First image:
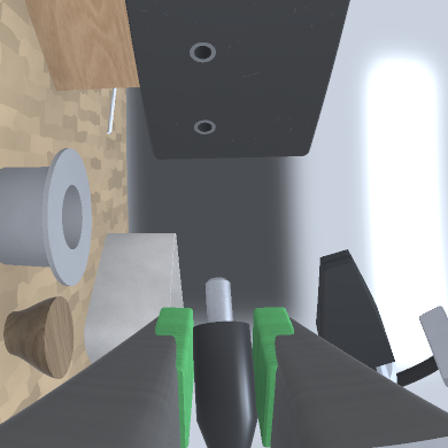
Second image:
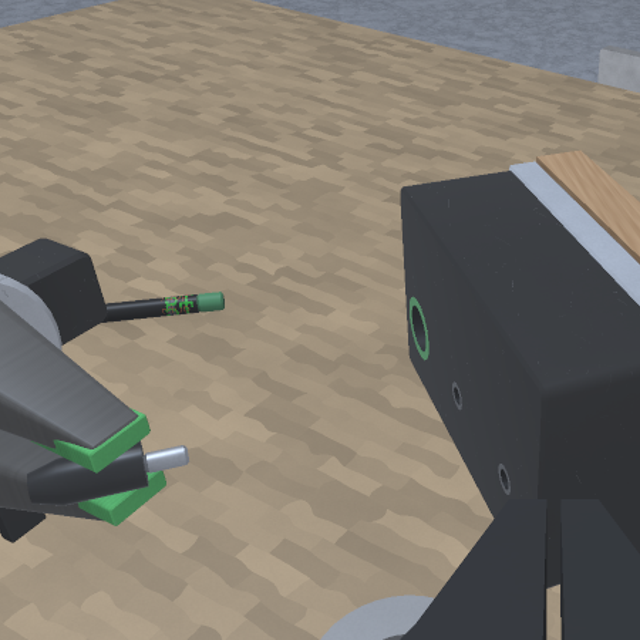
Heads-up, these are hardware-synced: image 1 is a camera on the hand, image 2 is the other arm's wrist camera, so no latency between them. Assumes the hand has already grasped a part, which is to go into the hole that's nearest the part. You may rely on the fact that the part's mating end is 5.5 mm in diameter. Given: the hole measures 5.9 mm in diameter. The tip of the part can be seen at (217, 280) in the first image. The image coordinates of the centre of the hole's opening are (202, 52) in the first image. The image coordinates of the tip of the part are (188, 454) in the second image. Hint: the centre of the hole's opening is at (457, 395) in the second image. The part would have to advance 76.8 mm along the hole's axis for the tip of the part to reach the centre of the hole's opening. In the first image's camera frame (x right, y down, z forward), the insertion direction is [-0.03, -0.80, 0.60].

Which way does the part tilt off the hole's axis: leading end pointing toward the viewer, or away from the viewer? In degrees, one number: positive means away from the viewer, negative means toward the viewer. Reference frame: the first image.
-0.2

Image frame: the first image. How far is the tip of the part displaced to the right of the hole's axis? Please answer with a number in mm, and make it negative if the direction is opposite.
+2
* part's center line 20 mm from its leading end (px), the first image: (223, 368)
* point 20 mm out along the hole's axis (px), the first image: (203, 95)
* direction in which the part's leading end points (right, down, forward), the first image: [-0.07, -0.80, 0.60]
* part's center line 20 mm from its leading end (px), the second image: (107, 471)
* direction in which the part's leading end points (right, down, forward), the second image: [0.91, -0.17, 0.39]
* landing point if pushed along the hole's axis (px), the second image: (457, 389)
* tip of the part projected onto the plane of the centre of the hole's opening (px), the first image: (210, 52)
